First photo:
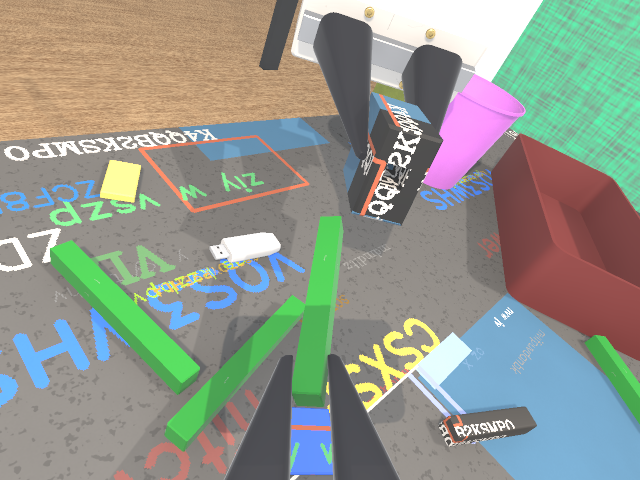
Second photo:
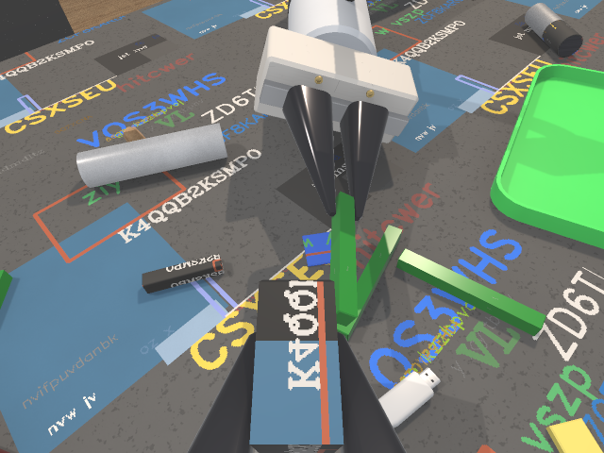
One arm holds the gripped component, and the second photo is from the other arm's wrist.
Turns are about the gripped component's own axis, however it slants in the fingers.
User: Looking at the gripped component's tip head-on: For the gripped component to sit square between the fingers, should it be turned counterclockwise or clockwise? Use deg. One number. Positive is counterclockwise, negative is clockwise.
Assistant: 9
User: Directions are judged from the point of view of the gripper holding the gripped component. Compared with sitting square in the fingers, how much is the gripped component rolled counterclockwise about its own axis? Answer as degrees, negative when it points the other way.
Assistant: 9
